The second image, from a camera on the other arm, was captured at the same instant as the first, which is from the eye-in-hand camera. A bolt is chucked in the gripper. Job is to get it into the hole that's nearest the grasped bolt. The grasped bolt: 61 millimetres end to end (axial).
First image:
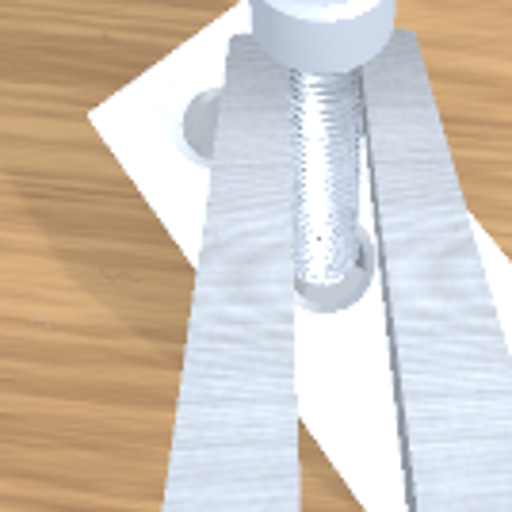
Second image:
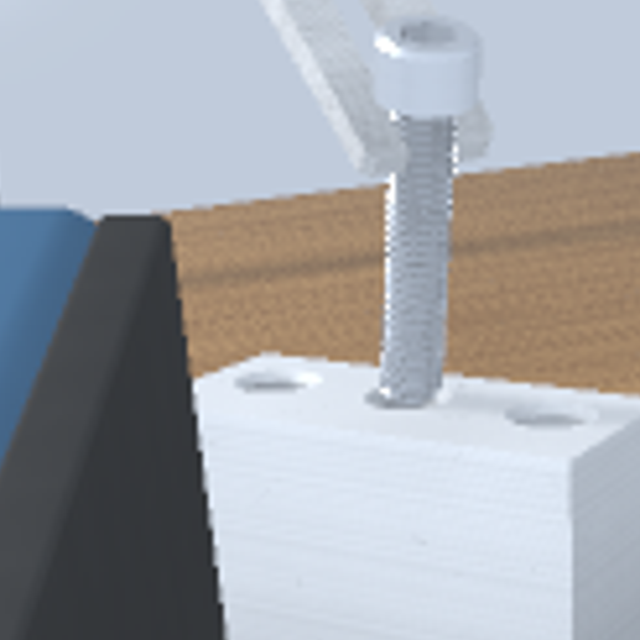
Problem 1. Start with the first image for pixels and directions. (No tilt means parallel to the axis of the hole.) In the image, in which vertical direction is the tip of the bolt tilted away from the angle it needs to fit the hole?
Down
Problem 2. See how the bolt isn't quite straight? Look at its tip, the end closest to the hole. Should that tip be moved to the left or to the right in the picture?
Right
